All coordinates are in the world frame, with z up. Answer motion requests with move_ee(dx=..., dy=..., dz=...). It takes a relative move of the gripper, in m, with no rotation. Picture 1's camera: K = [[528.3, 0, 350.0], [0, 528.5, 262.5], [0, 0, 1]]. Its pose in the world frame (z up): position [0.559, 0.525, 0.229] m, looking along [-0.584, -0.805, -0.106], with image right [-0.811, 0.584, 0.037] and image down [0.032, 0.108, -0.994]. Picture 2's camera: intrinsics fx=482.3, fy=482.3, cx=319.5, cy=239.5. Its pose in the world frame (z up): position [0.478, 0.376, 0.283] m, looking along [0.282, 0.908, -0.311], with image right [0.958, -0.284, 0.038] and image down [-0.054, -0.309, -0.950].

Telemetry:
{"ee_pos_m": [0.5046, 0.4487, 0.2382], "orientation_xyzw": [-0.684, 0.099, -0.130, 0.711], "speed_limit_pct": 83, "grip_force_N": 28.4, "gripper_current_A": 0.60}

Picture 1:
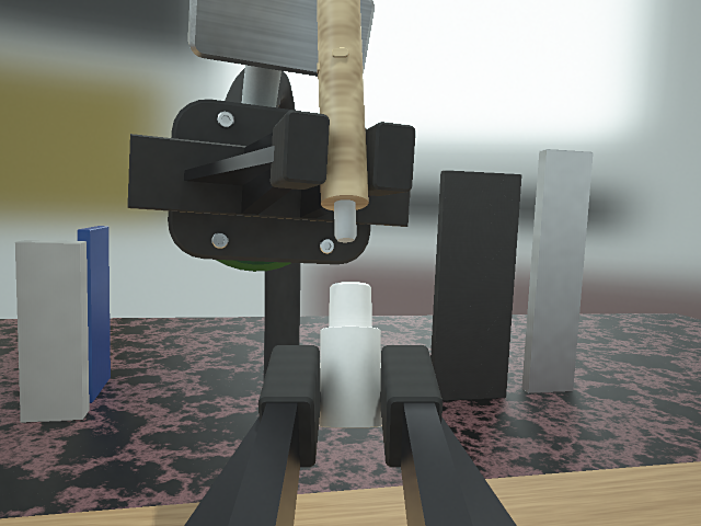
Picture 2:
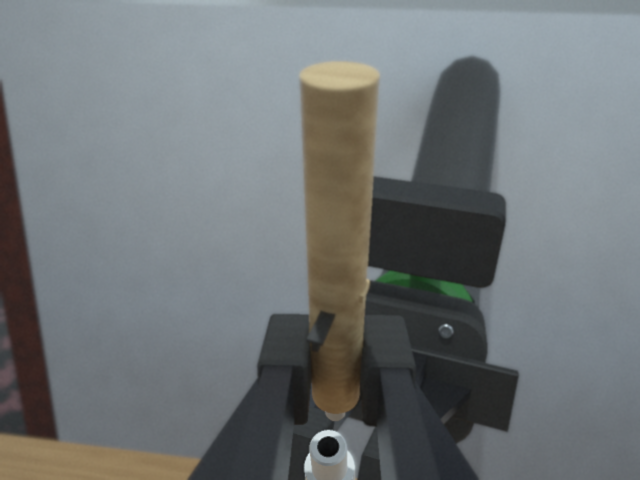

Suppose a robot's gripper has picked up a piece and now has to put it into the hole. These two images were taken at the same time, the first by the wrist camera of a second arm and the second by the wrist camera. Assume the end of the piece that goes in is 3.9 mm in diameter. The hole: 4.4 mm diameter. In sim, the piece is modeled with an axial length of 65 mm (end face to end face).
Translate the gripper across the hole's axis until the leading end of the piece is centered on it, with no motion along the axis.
move_ee(dx=-0.0021, dy=-0.0015, dz=-0.0009)
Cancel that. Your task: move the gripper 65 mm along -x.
move_ee(dx=-0.0650, dy=0.0000, dz=0.0000)
